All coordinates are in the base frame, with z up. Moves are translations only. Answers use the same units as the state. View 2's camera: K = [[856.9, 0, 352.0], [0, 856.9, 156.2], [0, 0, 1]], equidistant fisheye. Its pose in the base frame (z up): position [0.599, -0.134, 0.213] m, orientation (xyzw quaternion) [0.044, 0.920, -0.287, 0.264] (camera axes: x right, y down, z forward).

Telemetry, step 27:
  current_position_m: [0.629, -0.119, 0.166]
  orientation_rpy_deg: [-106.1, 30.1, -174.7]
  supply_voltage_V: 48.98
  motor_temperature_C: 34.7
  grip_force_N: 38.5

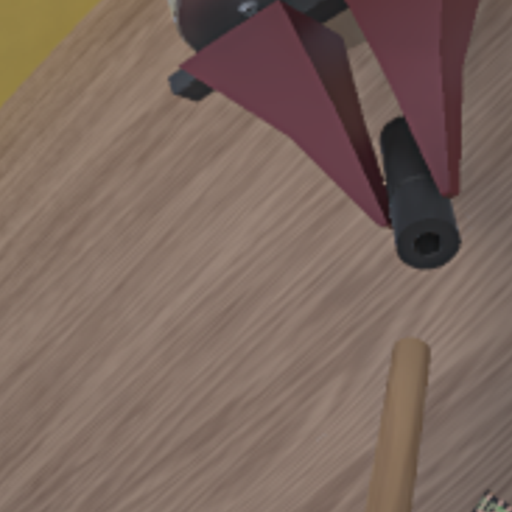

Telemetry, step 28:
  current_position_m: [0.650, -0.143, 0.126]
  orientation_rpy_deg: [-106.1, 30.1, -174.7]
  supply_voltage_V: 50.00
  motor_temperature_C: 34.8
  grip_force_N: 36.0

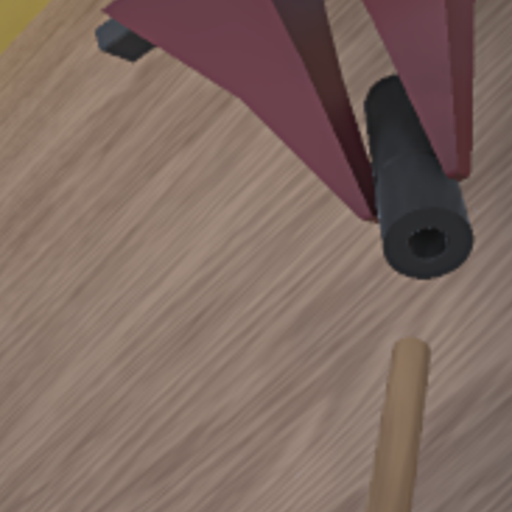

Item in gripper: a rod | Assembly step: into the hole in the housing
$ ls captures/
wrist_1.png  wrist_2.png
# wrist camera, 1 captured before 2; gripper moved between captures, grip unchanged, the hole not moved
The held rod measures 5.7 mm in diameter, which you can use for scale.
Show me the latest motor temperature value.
34.8 C

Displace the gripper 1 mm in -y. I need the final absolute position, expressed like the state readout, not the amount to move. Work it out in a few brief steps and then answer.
Now at [0.650, -0.143, 0.126]
Move by [0.000, -0.001, 0.000]
x: 0.650 + 0.000 = 0.650
y: -0.143 - 0.001 = -0.144
z: 0.126 + 0.000 = 0.126
So: [0.650, -0.144, 0.126]

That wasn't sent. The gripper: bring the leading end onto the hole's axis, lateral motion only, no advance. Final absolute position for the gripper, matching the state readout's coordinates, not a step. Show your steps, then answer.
Now at [0.650, -0.143, 0.126]
Move by [-0.007, -0.004, 0.006]
x: 0.650 - 0.007 = 0.643
y: -0.143 - 0.004 = -0.147
z: 0.126 + 0.006 = 0.132
So: [0.643, -0.147, 0.132]

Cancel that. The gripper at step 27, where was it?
[0.629, -0.119, 0.166]
